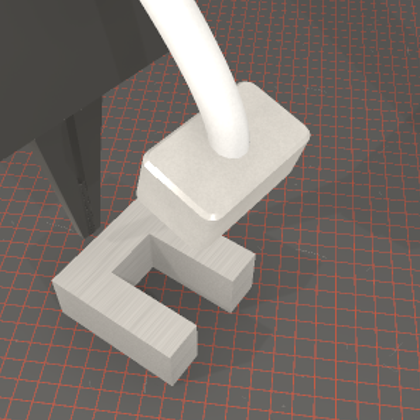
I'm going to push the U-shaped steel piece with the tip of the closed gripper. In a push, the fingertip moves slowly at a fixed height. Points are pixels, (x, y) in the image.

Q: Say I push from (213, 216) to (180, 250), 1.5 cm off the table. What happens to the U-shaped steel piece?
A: It slides along with almost no turn.
